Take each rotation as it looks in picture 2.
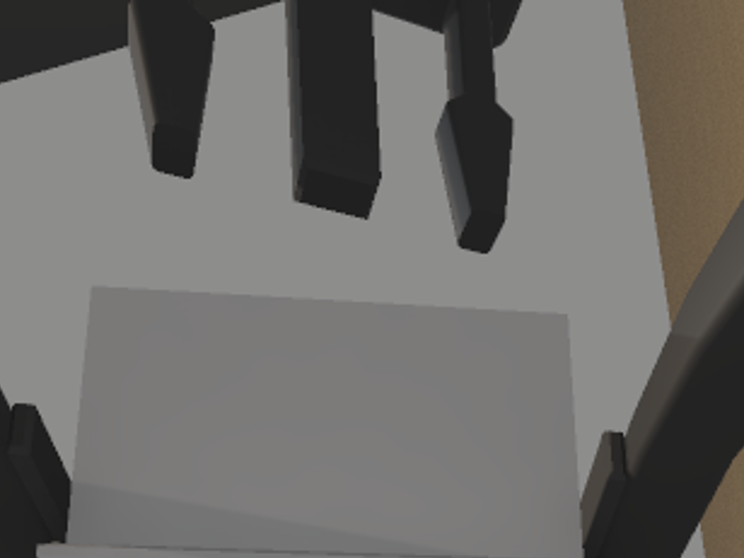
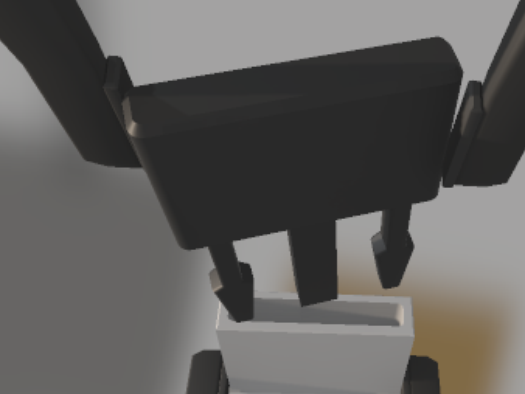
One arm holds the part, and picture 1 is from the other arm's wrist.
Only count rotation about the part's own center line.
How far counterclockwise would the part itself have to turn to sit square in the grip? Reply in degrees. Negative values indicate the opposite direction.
-15
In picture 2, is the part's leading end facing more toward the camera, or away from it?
Away
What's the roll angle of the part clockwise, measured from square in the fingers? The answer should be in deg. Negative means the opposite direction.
-15
